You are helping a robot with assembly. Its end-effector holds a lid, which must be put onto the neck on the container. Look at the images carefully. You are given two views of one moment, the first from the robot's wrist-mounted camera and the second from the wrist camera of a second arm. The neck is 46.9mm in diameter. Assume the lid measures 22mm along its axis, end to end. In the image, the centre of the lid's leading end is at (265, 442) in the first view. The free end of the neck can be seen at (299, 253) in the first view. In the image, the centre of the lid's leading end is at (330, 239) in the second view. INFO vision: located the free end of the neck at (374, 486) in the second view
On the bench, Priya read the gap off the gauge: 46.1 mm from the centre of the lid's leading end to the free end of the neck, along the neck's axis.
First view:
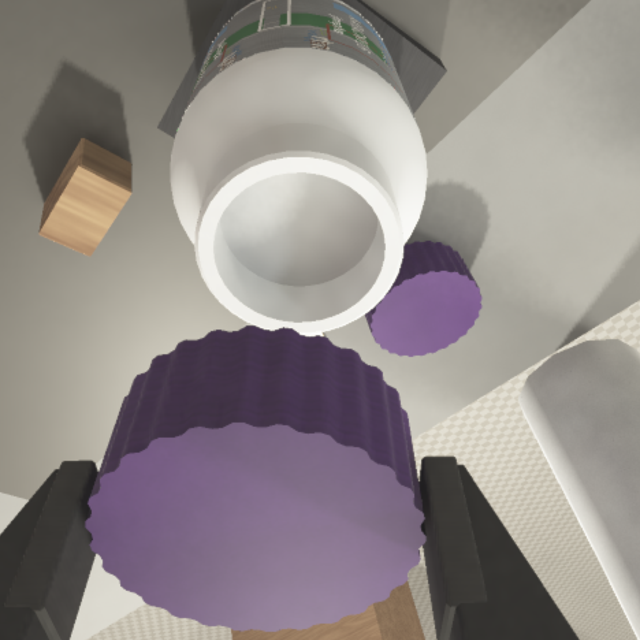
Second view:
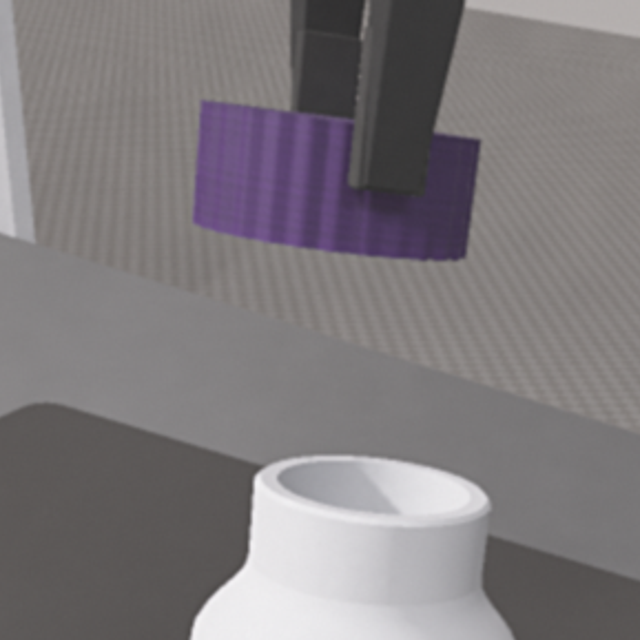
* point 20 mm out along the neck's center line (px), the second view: (384, 386)
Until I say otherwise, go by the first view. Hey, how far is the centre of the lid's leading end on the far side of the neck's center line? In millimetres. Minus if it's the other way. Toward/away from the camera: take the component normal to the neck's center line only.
12.0
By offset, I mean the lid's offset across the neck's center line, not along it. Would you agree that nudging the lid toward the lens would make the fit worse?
No
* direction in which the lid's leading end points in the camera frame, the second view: [-0.13, 0.94, 0.32]
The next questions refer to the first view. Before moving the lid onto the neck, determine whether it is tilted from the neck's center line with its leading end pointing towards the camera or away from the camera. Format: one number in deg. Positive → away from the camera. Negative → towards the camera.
1
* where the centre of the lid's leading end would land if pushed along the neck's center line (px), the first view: (273, 297)
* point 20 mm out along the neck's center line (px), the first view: (299, 305)
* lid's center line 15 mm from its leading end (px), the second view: (339, 156)
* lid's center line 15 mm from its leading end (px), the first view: (260, 509)
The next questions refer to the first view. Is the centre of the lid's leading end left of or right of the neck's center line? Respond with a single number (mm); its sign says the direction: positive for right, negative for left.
-5.8
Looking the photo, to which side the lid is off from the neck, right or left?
Left
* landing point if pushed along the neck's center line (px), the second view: (310, 474)
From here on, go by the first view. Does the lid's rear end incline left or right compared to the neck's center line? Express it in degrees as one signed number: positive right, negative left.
-1
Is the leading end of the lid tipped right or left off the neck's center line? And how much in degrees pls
1° right
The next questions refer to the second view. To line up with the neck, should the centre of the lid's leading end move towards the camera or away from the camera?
towards
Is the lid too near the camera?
No
